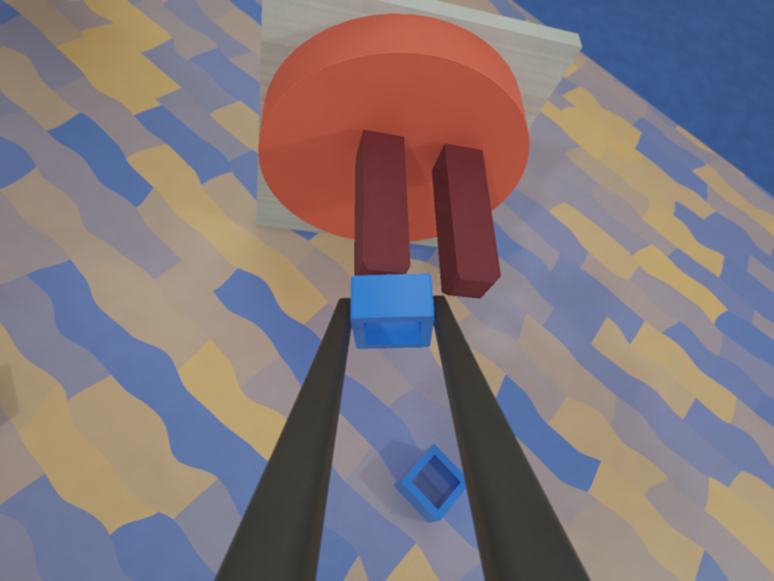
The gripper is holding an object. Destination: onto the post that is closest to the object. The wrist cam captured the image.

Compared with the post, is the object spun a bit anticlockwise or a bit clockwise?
anticlockwise
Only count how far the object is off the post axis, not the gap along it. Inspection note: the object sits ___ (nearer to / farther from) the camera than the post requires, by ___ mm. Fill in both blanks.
Nearer to, 10.7 mm
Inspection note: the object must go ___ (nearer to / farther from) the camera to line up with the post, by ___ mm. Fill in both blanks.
Farther from, 10.7 mm
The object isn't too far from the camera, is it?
No, it isn't.
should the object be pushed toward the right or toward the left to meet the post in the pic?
toward the left
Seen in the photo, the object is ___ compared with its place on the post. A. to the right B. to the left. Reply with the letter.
A
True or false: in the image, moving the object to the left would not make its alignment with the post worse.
True
